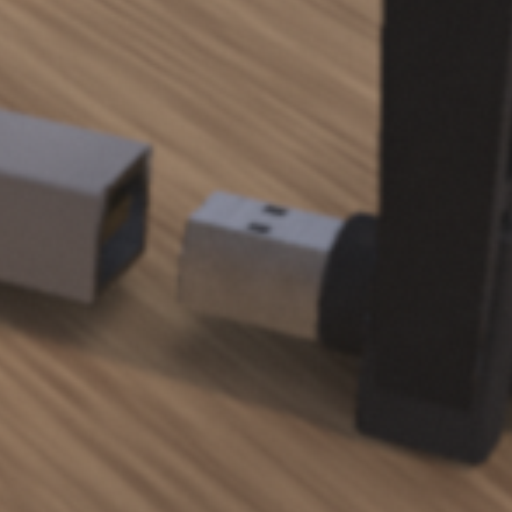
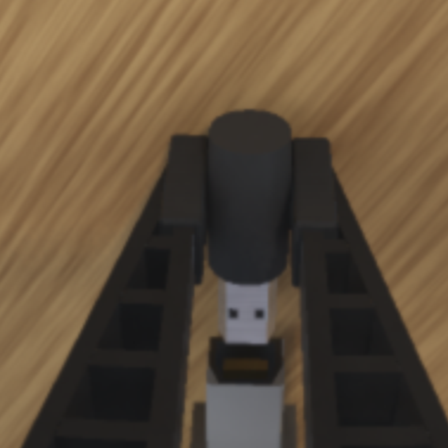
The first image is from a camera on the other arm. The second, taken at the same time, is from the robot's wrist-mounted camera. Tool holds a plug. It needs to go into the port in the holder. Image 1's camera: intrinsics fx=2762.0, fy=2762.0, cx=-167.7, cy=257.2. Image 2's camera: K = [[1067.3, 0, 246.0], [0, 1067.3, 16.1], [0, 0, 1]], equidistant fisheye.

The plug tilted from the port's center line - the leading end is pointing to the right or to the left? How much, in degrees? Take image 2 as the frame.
0°
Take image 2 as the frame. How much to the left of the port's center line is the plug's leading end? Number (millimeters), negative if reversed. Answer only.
0.0
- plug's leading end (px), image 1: [197, 244]
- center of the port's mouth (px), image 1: [122, 223]
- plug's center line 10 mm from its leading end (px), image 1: [314, 272]
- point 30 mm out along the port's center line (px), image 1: [480, 311]
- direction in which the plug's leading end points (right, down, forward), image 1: [-0.88, -0.23, 0.43]
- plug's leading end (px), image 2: [246, 326]
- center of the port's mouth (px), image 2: [245, 360]
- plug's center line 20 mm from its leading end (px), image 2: [248, 213]
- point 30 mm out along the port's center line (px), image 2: [249, 192]
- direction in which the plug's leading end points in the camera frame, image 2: [-0.01, 0.90, 0.43]
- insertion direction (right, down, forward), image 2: [-0.02, 0.90, 0.43]
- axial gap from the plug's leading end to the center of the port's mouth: 6.5 mm
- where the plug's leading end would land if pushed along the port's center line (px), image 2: [245, 359]
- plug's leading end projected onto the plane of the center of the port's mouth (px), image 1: [122, 225]
